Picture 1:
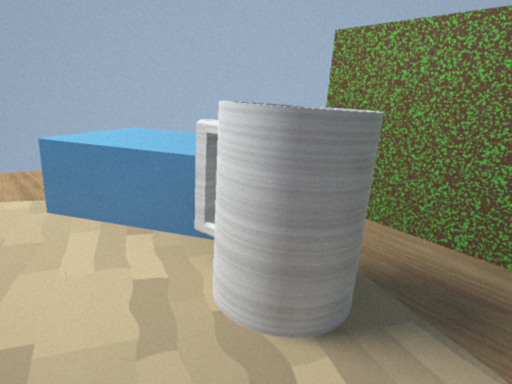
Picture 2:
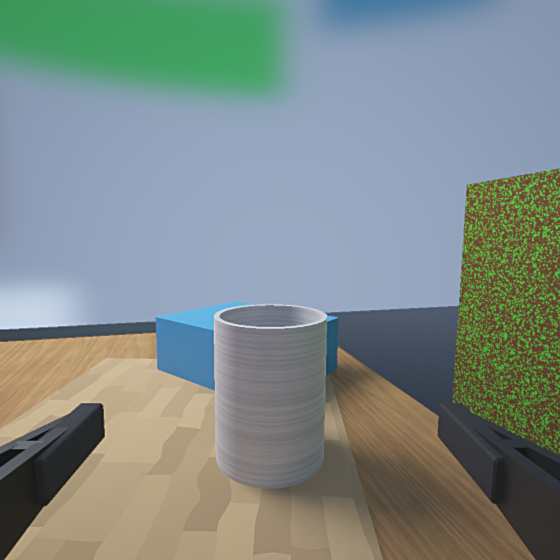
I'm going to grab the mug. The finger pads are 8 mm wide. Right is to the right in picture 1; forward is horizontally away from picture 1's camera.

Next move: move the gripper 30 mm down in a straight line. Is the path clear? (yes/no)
yes
